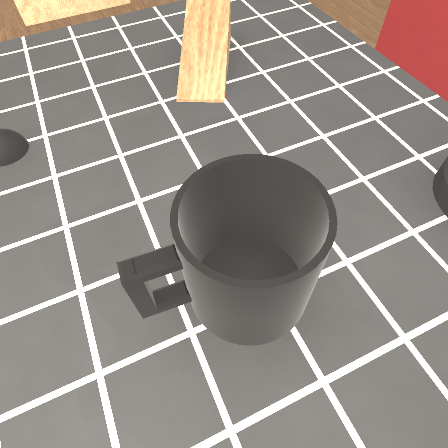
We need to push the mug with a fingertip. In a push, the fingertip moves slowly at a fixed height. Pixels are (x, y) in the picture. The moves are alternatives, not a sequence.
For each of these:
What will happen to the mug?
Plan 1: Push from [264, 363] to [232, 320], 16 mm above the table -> It slides, and turns clockwise by about 10° (seen from above).
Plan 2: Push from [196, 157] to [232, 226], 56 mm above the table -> It slides along with almost no turn.
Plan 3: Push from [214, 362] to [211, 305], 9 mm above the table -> It slides, and turns clockwise by about 10° (seen from above).
